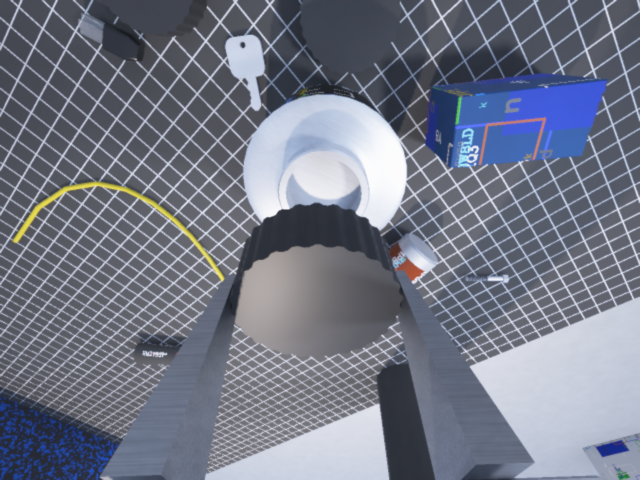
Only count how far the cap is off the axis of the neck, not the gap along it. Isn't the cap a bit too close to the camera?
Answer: No
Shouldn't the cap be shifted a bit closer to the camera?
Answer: Yes
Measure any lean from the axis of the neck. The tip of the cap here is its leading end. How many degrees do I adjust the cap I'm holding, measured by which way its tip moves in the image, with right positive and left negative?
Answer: 3.7°
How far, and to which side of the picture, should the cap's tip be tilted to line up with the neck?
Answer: 3.7° to the right
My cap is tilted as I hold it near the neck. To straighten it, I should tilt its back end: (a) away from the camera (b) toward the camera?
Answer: b
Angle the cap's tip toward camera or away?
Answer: away
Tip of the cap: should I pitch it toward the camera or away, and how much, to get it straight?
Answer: Away, 5.6°
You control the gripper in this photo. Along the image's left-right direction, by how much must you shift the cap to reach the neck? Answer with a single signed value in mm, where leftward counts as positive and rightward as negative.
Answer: -1.5 mm
